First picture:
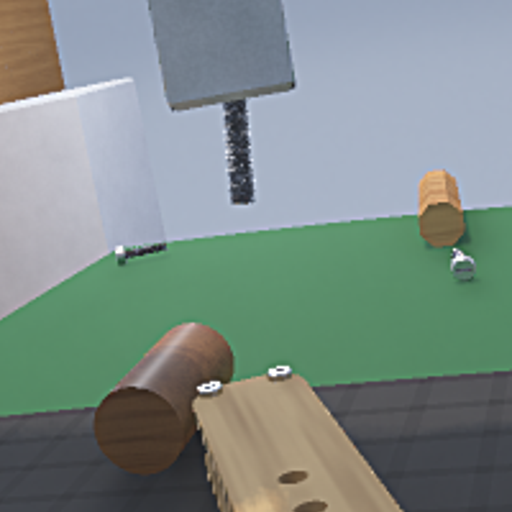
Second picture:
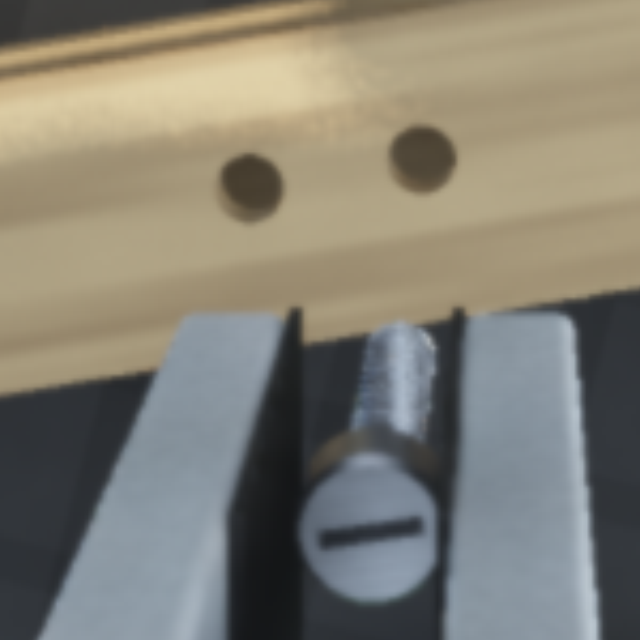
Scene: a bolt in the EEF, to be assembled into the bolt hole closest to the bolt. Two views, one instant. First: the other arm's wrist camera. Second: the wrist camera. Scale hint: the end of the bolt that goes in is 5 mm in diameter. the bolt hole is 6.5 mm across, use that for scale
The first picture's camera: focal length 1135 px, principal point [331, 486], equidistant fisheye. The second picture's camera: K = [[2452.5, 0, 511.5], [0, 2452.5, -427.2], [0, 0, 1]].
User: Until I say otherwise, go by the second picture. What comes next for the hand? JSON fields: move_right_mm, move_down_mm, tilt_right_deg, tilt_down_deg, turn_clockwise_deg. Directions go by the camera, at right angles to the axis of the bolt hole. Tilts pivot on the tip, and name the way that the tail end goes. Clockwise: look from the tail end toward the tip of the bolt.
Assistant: {"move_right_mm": -0.5, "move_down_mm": -0.2, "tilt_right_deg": 1, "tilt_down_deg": -6, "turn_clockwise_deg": 0}
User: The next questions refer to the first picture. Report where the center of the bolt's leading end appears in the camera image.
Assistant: [242, 202]
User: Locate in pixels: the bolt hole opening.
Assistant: [293, 477]
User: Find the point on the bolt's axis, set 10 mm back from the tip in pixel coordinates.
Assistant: [238, 150]
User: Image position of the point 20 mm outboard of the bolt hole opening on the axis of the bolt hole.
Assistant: [275, 385]
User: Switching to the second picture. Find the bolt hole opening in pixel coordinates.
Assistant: [421, 159]
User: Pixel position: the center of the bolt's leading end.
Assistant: [400, 354]
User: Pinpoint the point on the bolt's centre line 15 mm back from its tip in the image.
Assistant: [384, 450]
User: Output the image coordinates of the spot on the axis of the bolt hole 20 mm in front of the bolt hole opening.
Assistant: [413, 215]
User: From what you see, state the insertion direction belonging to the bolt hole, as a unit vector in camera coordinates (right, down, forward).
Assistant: [0.00, 0.00, 1.00]
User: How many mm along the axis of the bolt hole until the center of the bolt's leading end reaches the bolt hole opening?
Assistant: 56.6 mm
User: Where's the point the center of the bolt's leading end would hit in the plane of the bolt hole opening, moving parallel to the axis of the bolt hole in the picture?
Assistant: [427, 161]
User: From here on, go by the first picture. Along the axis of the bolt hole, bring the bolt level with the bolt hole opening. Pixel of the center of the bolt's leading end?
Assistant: [294, 476]
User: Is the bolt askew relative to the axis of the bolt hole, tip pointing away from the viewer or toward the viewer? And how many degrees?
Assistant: 1 degree away
